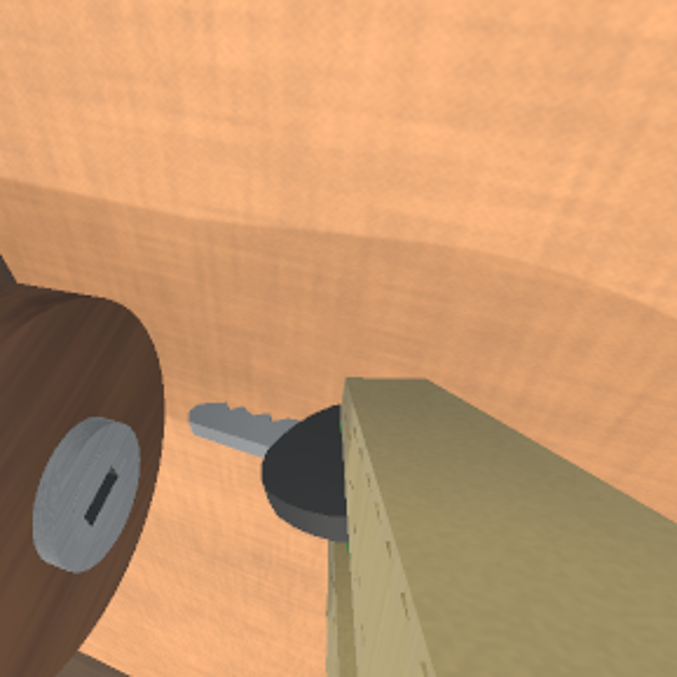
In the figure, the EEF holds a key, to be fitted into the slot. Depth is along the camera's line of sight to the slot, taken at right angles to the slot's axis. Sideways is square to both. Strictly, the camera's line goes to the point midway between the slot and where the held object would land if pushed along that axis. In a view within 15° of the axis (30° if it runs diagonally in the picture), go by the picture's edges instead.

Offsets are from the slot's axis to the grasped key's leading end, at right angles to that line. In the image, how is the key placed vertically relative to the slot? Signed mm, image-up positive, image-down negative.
+15.4 mm

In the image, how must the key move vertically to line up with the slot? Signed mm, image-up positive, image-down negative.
-15.4 mm

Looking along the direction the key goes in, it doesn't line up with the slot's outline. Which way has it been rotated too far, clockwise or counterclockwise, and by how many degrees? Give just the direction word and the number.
clockwise 19

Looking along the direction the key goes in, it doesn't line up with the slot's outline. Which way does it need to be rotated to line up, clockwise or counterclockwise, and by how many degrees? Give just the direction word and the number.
counterclockwise 19

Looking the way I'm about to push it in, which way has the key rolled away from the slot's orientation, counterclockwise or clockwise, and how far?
Clockwise, 19°.

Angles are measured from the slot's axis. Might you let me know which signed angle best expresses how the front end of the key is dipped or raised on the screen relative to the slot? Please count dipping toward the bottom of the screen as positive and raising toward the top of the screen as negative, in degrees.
-4°

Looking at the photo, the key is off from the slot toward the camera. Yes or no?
No

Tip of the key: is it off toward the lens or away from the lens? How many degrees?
Away from the lens, 29°

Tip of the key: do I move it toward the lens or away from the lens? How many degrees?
Toward the lens, 29°

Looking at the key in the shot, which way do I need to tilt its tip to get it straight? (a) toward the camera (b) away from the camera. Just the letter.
a
